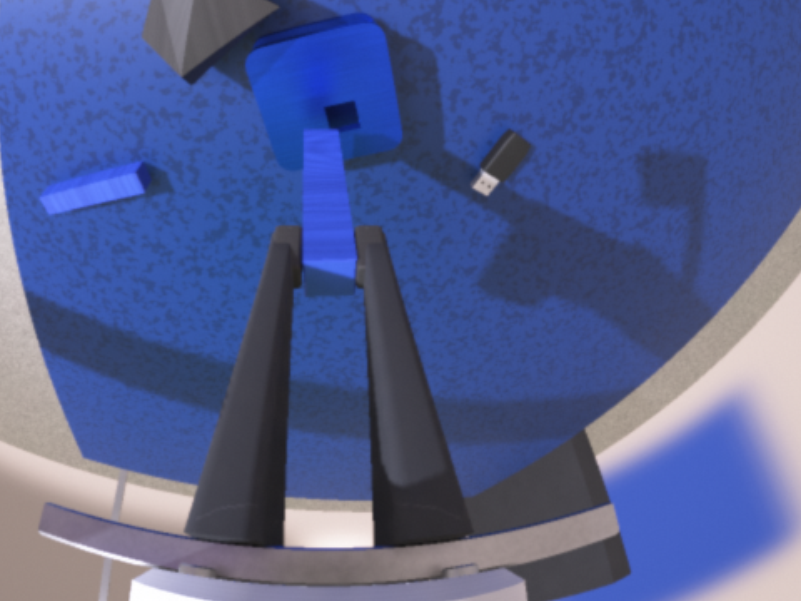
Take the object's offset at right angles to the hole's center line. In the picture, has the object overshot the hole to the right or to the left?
It has overshot to the left.
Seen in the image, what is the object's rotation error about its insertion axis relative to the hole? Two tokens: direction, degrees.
clockwise 13.1
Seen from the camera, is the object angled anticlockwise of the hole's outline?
No
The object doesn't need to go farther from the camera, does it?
No, it doesn't.
